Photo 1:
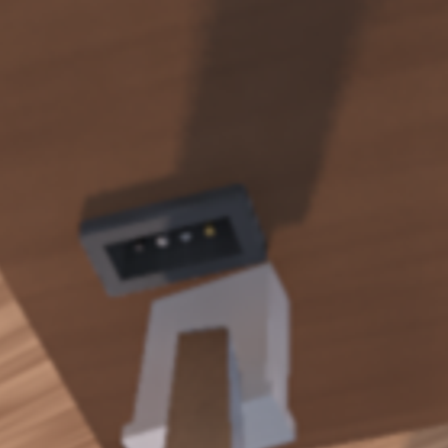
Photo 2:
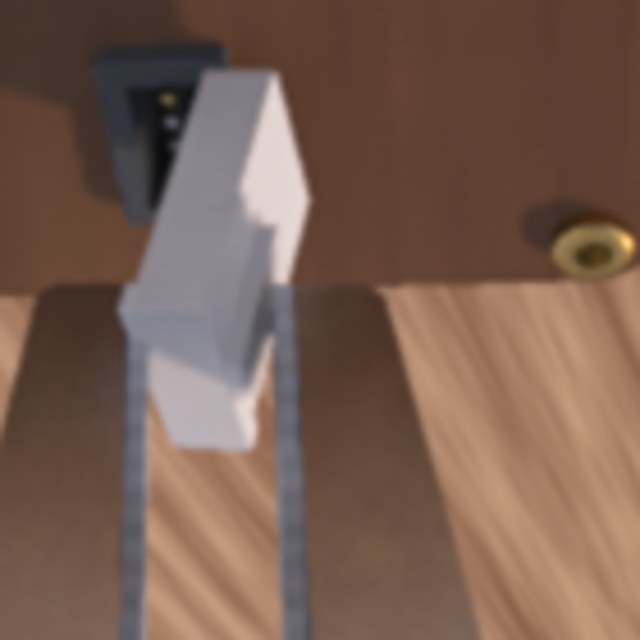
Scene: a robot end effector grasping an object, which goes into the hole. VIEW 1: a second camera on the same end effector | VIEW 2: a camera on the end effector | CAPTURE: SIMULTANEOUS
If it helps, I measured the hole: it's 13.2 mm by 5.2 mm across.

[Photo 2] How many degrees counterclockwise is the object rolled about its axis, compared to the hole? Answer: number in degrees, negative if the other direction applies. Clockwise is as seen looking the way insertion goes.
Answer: 6.3

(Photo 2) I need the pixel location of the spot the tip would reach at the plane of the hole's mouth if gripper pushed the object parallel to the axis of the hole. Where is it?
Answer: [259, 118]

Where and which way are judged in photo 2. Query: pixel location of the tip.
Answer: [259, 133]

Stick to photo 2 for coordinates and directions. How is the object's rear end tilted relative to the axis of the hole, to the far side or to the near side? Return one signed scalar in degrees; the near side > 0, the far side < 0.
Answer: -1.0

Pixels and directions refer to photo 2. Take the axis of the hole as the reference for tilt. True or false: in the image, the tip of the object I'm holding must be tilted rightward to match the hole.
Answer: False

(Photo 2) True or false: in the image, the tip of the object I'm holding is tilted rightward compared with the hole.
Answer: True

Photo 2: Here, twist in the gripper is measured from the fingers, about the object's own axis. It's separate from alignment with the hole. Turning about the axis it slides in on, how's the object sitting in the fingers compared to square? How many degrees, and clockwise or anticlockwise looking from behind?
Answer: 13.3 degrees anticlockwise

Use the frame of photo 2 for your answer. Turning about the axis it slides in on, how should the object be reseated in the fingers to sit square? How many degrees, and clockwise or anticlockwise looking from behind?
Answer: 13.3 degrees clockwise

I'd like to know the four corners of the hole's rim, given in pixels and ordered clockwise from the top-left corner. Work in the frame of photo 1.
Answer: [102, 245], [228, 215], [244, 253], [120, 281]

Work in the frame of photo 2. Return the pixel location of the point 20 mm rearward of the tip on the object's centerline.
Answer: [195, 355]

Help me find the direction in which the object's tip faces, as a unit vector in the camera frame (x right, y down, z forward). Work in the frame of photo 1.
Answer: [0.06, -0.59, 0.81]

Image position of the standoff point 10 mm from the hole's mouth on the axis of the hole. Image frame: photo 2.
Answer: [163, 254]

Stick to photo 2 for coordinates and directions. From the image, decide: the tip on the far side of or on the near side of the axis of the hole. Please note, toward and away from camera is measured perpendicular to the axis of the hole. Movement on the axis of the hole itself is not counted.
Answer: Near side

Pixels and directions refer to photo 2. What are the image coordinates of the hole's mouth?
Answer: [172, 149]

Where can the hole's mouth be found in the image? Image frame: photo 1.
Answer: [173, 249]

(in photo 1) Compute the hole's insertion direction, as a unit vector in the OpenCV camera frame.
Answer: [0.02, -0.71, 0.70]

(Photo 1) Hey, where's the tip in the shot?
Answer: [220, 299]

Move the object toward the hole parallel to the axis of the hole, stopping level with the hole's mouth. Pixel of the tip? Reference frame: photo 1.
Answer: [220, 289]

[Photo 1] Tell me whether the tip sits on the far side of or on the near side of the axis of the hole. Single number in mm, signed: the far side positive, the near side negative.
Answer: 5.3

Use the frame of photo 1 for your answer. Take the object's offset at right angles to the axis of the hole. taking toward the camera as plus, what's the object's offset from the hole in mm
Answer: -5.3 mm
